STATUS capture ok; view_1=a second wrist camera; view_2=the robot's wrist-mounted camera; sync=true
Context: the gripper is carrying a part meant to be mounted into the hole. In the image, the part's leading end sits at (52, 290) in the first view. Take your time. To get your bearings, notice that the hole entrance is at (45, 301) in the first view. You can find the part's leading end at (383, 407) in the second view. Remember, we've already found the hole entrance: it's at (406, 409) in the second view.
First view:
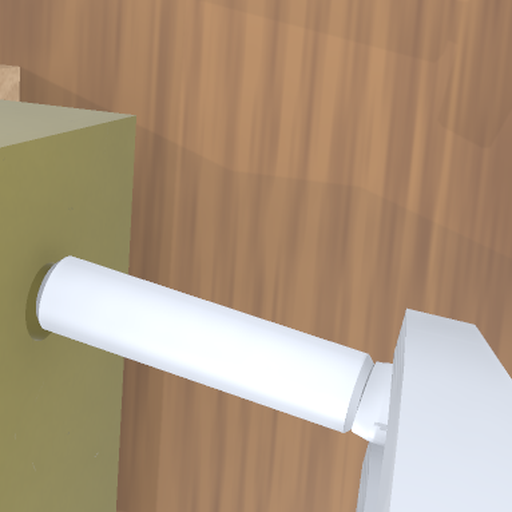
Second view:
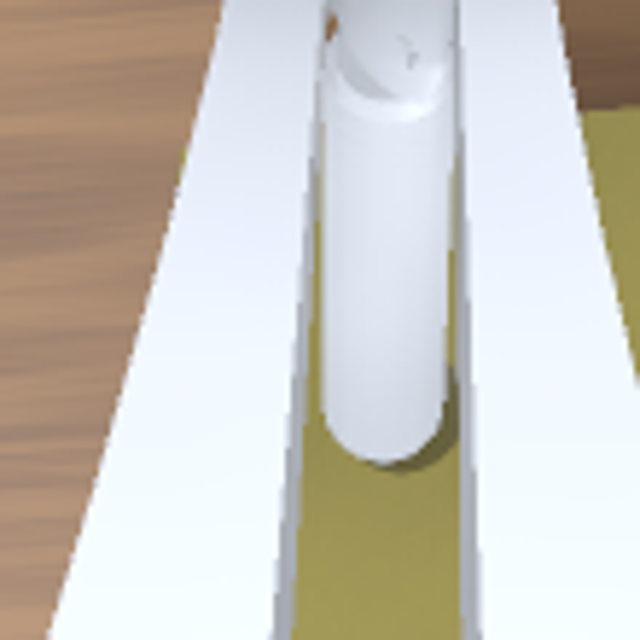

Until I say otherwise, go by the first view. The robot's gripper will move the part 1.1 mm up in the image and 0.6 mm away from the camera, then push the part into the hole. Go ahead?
No. That move goes the wrong way. Swing the part's rear end 9° up in the image and 3° towards the camera, pivoting on its leading end. Move the part 1.1 mm down in the image and 0.6 mm away from the camera. Then slide it straight in.
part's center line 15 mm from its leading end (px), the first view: (209, 343)
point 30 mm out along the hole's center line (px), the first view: (377, 355)
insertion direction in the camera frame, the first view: [-0.97, -0.12, 0.22]
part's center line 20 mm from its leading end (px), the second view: (387, 172)
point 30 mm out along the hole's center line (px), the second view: (318, 46)
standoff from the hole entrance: 0.7 mm
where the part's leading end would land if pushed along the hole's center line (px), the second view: (385, 415)
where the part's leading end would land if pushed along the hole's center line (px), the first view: (44, 289)
